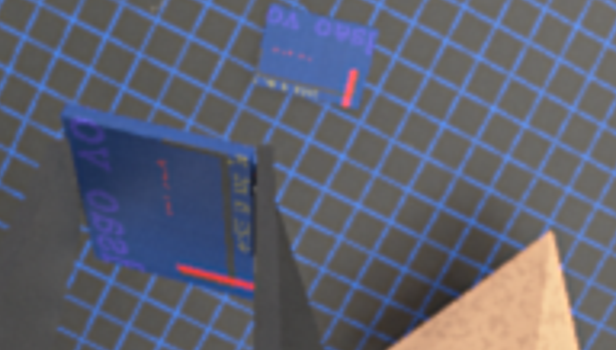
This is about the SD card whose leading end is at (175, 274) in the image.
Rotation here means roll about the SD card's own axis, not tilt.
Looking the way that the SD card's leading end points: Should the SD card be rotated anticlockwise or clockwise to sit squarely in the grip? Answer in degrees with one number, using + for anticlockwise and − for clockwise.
16

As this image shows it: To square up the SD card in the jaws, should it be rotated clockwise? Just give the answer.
No

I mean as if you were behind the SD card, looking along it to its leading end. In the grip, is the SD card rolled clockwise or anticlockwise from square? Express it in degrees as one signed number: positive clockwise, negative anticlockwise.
16

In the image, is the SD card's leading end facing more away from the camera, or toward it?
Away

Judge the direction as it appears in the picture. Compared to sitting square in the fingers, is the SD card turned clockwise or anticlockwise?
Clockwise
